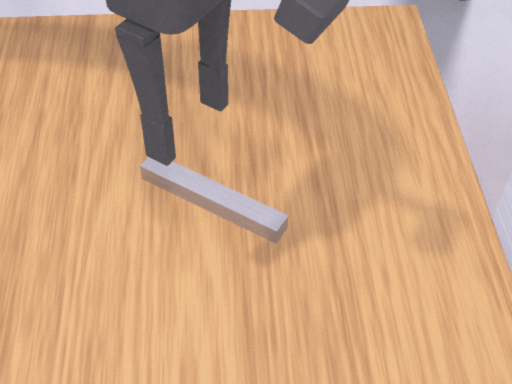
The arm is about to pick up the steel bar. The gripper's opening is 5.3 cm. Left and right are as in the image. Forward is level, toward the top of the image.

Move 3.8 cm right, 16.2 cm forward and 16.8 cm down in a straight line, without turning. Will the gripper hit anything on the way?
No
